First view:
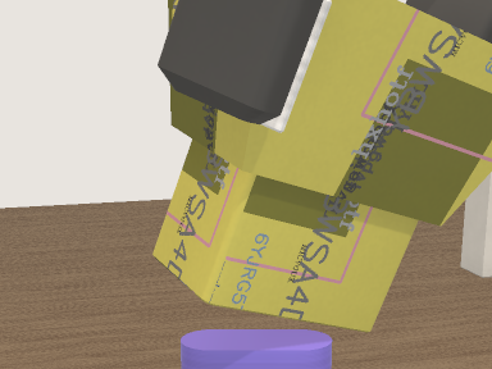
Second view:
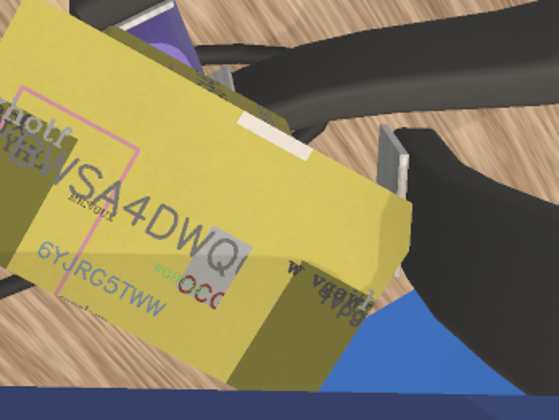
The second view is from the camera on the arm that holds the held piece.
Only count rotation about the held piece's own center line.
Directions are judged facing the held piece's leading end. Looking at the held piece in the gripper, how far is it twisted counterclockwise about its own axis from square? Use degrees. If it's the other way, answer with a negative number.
28.3
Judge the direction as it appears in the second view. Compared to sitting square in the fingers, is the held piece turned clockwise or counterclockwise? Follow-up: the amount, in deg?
28.3° clockwise
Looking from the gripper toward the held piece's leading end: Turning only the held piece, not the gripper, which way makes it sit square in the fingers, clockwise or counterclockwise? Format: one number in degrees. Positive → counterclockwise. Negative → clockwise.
28.3
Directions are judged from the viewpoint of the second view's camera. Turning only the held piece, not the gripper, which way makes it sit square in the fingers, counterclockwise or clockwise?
counterclockwise
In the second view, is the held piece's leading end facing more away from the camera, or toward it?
away
